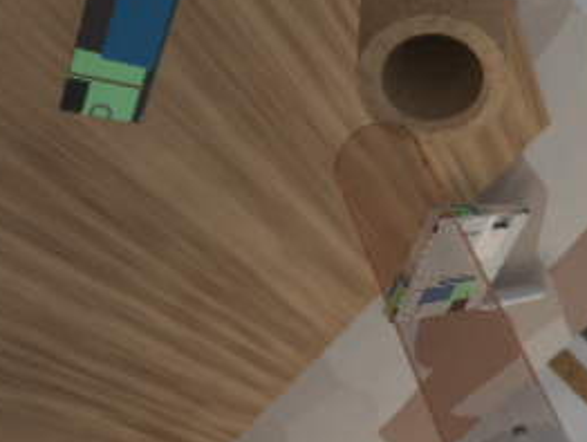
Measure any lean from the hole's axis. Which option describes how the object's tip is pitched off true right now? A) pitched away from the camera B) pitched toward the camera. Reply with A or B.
A
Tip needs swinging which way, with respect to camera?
Toward the camera.
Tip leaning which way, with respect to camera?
Away from the camera.
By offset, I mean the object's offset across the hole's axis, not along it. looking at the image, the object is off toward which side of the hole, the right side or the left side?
the left side
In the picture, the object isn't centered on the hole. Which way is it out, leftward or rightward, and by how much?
Leftward, 6.5 mm
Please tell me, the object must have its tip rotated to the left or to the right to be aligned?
To the right.
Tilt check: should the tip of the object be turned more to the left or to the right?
right
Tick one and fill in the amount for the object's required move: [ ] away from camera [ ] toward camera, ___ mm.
Toward camera, 7.4 mm
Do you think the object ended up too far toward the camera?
No
